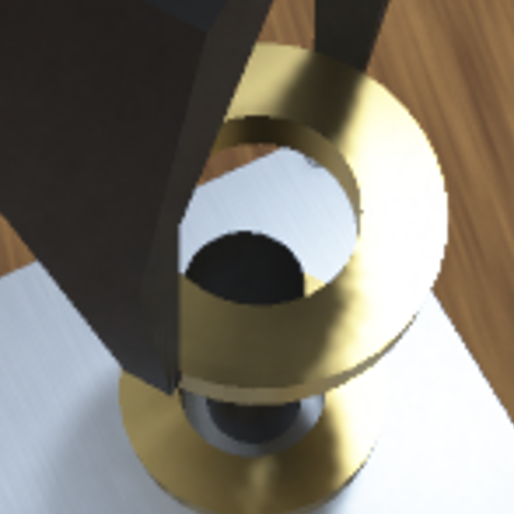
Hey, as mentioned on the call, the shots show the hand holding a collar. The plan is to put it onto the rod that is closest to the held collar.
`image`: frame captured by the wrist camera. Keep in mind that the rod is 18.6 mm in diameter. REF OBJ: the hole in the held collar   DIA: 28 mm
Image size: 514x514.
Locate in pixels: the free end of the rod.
(243, 287)
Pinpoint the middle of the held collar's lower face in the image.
(258, 232)
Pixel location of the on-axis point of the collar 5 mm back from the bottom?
(258, 217)
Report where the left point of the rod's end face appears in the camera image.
(182, 291)
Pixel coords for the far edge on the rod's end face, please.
(240, 231)
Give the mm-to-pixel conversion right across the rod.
6.7
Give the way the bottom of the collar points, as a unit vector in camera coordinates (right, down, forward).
[-0.02, 0.26, 0.97]
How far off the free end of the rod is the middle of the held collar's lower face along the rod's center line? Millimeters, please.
9.3 mm
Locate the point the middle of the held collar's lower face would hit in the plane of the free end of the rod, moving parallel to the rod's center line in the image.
(259, 261)
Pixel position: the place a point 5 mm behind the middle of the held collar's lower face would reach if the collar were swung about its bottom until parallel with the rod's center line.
(257, 215)
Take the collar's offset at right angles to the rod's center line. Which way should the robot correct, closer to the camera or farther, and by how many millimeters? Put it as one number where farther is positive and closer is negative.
-4.0 mm
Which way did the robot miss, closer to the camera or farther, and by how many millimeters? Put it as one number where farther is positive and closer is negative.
+4.0 mm
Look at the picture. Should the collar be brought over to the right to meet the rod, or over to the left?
left
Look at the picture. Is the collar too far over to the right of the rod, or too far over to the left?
right
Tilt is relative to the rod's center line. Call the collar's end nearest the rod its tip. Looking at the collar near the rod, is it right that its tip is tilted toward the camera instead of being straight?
No
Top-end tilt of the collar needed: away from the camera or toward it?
The top end needs tilting 3° away from the camera.
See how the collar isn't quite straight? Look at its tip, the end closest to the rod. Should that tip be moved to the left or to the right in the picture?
Right
